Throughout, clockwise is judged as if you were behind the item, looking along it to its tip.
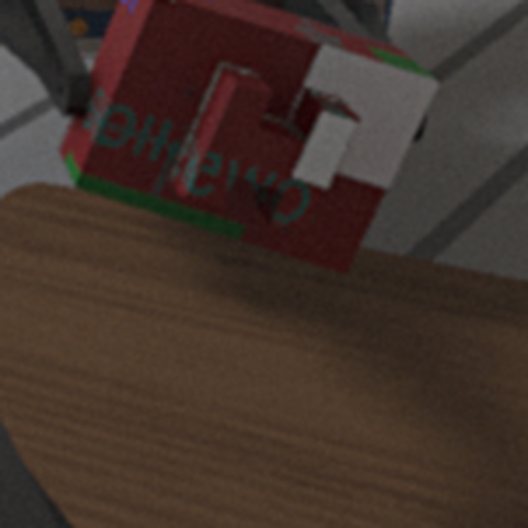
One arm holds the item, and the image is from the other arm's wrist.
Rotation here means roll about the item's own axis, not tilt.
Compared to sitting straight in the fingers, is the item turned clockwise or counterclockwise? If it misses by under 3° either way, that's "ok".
Counterclockwise
